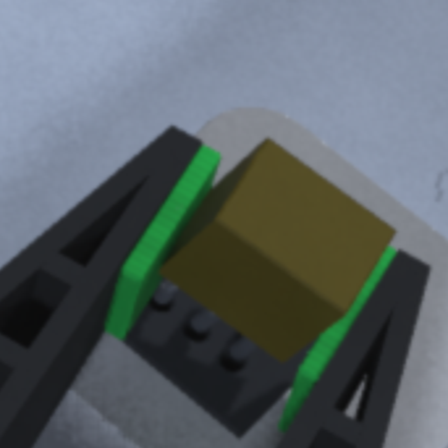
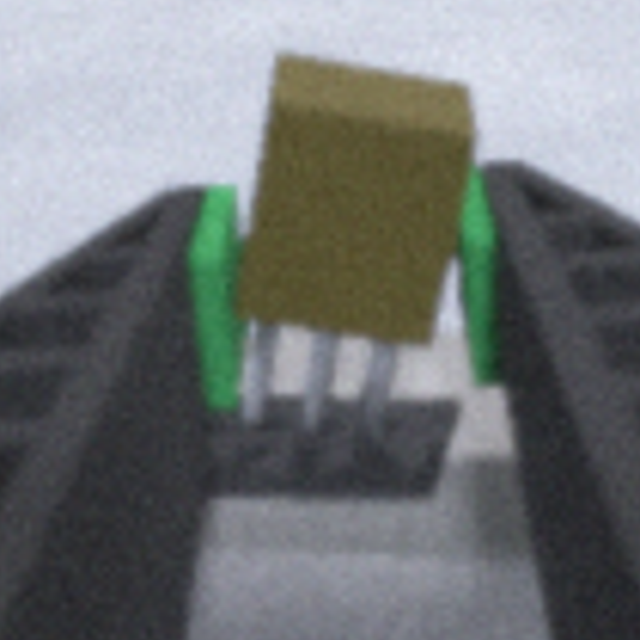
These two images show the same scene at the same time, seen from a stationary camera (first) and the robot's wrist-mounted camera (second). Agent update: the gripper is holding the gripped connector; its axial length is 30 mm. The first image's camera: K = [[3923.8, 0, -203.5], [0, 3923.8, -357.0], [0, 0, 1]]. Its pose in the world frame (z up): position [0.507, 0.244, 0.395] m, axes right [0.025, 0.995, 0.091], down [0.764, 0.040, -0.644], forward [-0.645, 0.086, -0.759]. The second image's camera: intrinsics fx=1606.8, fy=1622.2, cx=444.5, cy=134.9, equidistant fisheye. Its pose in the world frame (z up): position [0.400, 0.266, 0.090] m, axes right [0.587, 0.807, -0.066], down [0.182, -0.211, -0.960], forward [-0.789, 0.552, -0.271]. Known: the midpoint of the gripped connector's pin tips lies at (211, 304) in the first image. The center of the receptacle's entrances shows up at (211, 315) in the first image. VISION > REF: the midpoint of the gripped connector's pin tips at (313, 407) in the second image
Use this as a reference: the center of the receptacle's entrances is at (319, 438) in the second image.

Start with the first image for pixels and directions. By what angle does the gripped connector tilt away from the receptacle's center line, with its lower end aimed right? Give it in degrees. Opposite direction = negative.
-13

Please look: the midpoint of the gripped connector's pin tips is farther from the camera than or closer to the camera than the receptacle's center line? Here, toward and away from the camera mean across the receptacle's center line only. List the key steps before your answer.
The first image: lower end at (211, 304), receptacle at (211, 315)
The second image: lower end at (313, 407), receptacle at (319, 438)
Let g be the gap along the axis, d the offset away from the first image's camera, and s the offset to the right in the first image
s ≈ -0.3 mm
In the first image it looks 1.1 mm out along the axis: 0.54 g + 0.84 d = 1.1
In the second image it looks 2.7 mm out along the axis: 0.9 g + 0.43 d + 0.06 s = 2.7
Solving: g = 3.5 mm, d = -0.9 mm
Answer: Closer

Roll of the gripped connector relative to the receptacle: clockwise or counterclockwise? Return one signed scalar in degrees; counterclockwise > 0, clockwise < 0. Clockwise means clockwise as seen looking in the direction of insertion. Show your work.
Across its lower end, its midline runs from (168, 272) to (255, 336)
Matched to the receptacle, that would run from (174, 265) to (249, 344)
So it's rolled about 12° counterclockwise
Answer: 12

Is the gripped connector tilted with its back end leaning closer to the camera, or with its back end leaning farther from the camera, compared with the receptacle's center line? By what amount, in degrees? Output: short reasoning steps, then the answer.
Lower end at (211, 304)
20 mm back along its center line: (274, 251)
If it were straight, that would be at (244, 205)
The difference has a component of 29.1 px closer to the camera
At about 8.03 px/mm, that's 29.1 / 8.03 = 3.6 mm
Its back end leans asin(3.6 / 20) = 10° that way, so its lower end points farther from the camera
Answer: 10° closer
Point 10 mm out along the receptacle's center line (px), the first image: (227, 267)
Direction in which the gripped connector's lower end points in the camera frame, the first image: [-0.23, 0.42, 0.88]
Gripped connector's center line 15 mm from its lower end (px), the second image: (342, 255)
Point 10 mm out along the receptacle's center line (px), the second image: (308, 332)
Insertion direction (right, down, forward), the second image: [0.07, 0.96, 0.27]
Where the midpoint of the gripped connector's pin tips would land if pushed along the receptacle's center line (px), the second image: (317, 442)
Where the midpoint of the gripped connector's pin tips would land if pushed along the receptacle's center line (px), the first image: (206, 320)
